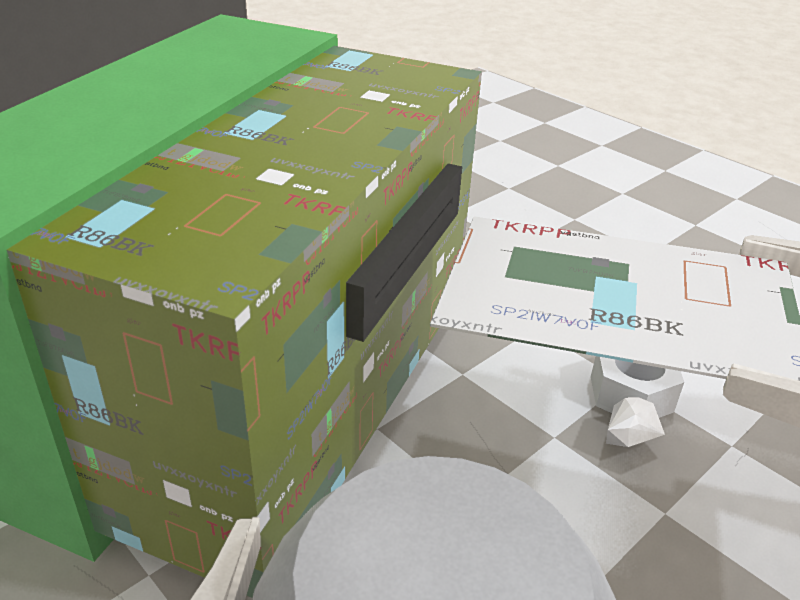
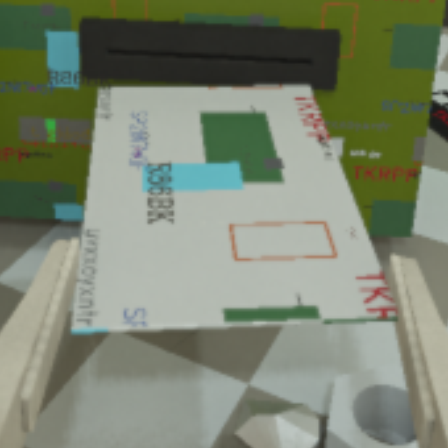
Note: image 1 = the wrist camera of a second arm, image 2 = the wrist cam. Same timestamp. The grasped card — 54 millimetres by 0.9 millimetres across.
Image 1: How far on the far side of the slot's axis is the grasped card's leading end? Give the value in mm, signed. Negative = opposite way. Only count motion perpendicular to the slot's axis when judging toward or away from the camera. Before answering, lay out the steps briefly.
Image 1: tip at (453, 265), slot at (418, 245)
Image 2: tip at (205, 87), slot at (208, 57)
Let g be the gap along the axis, d the offset away from image 1's camera, and s the offset downward in image 1
s ≈ 3.0 mm
In image 1 it looks 10.5 mm out along the axis: 0.96 g + 0.29 d = 10.5
In image 2 it looks 0.2 mm across the axis (right is positive): 0.88 d - 0.48 s = 0.2
Solving: g = 10.4 mm, d = 1.9 mm
Answer: 1.9

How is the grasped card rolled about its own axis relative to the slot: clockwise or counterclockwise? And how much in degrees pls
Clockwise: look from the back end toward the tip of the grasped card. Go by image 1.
0°

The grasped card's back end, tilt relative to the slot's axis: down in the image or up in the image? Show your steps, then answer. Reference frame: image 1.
Tip at (453, 265)
50 mm back along its center line: (647, 296)
If it were straight, that would be at (644, 314)
The difference has a component of 18.0 px up in the image
At about 4.02 px/mm, that's 18.0 / 4.02 = 4.5 mm
Its back end leans asin(4.5 / 50) = 5° that way, so its tip points down in the image
Answer: Up

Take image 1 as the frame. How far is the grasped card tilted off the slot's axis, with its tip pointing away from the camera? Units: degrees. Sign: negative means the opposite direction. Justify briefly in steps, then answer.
If it were straight, the grasped card would be seen about 76° from end-on
It's seen about 81° from end-on
Its back end leans 81 - 76 = 5° away from the camera, so its tip points towards the camera
Answer: -5

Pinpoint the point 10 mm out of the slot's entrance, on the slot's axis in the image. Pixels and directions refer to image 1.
(453, 254)

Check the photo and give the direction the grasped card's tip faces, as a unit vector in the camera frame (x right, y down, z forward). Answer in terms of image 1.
[-0.96, -0.17, 0.21]

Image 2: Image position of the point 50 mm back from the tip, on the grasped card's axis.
(221, 199)

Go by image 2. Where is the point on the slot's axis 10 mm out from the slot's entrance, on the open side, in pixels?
(206, 75)

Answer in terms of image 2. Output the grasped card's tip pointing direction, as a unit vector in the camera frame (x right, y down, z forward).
[-0.10, -0.36, 0.93]

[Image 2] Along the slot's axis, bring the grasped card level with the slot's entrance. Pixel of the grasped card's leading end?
(208, 69)

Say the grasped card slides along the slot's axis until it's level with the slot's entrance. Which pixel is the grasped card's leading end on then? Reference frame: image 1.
(417, 256)
